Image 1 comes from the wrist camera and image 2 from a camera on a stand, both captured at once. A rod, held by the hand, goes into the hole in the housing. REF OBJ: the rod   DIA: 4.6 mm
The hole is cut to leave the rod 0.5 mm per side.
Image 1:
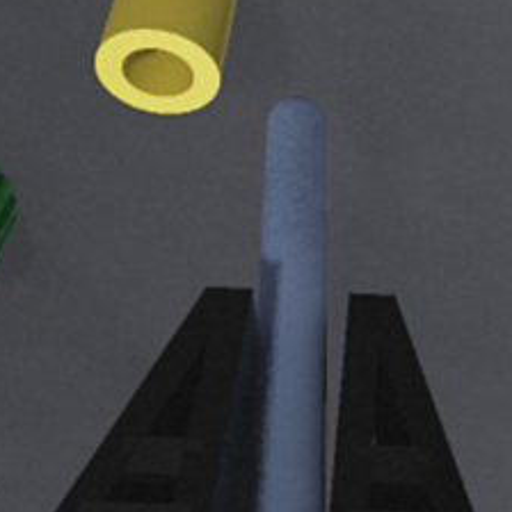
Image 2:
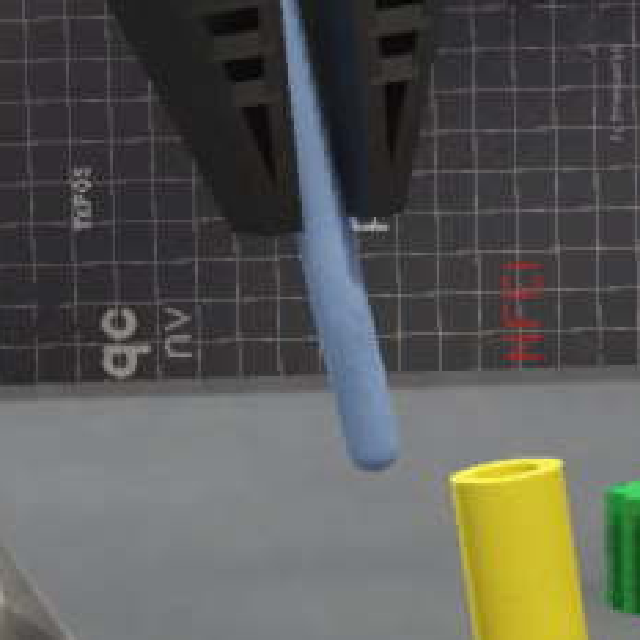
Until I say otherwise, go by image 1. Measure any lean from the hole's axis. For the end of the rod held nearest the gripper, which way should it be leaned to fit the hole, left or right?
left
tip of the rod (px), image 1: [298, 104]
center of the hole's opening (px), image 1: [158, 73]
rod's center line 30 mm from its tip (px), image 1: [287, 475]
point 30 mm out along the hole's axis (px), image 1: [65, 432]
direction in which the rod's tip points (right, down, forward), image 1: [-0.08, -0.75, 0.65]
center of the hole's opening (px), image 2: [506, 470]
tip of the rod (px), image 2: [379, 470]
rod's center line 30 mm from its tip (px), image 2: [297, 121]
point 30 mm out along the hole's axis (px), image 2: [454, 121]
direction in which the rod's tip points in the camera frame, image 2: [0.23, 0.96, 0.18]
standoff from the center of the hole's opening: 2.3 mm
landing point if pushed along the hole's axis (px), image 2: [383, 496]
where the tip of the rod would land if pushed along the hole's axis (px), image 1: [301, 82]

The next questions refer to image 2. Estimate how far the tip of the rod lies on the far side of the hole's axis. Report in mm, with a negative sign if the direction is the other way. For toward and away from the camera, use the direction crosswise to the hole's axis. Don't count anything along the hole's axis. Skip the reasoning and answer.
-3.5

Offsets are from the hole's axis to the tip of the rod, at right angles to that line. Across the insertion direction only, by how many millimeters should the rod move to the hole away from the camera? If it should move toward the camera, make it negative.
+3.5 mm
